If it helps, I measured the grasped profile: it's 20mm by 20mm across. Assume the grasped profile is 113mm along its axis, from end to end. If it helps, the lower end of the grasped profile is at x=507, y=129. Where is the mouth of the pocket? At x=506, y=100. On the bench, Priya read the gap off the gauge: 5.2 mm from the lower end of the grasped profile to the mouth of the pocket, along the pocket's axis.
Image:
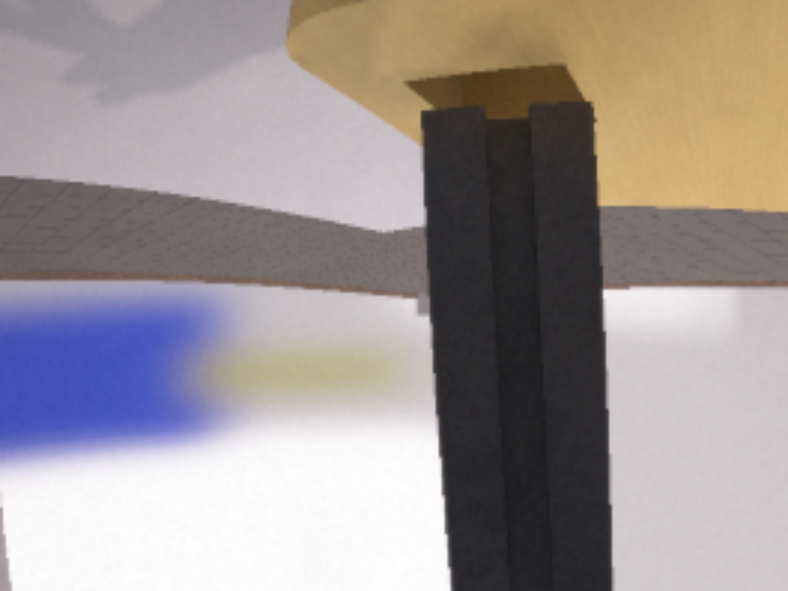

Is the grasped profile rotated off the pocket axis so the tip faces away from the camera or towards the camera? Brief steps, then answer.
If it were straight, the grasped profile would be seen about 70° from end-on
It's seen about 72° from end-on
Its tail end leans 72 - 70 = 2° away from the camera, so its tip points towards the camera
So: Towards
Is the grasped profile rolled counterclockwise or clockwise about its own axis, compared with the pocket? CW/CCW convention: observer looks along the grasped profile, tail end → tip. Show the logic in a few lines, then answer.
Across its tip, its midline runs from x=430, y=134 to x=585, y=126
Matched to the pocket, that would run from x=436, y=140 to x=583, y=120
So it's rolled about 17° clockwise
So: Clockwise
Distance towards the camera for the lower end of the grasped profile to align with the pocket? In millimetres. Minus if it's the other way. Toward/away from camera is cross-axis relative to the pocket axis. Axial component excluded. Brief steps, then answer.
Tip at x=507, y=129, pocket at x=506, y=100
Gap along the axis ≈ 5.2 mm
Pushed straight in, it lands at x=509, y=93
Its miss has a component of 6.7 px towards the camera
Scale that way ≈ 2.71 px/mm
Offset = 6.7 / 2.71 = 2.5 mm
So: -2.5
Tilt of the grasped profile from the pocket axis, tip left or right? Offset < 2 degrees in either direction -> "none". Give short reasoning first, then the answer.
Tip at x=507, y=129
50 mm back along its center line: x=527, y=502
If it were straight, that would be at x=497, y=505
The difference has a component of 30.1 px right
At about 7.6 px/mm, that's 30.1 / 7.6 = 4.0 mm
Its tail end leans asin(4.0 / 50) = 5° that way, so its tip points left
So: Left
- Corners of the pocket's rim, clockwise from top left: x=402, y=82, x=564, y=63, x=597, y=121, x=461, y=130
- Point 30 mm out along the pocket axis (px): x=498, y=312
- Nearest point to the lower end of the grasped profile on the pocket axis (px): x=504, y=135
